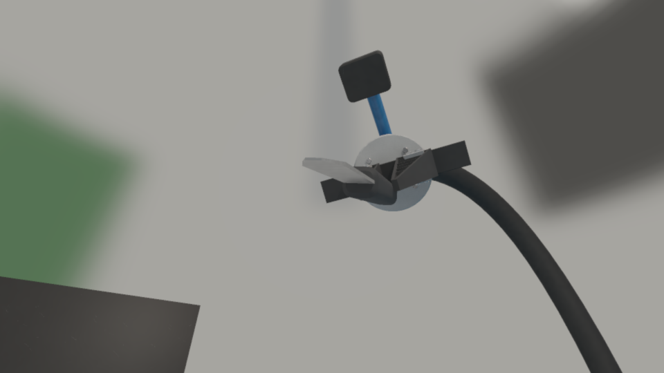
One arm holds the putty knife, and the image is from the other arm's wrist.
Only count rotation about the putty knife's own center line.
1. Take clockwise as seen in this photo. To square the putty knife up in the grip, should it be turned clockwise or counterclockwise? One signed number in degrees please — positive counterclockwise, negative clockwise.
17
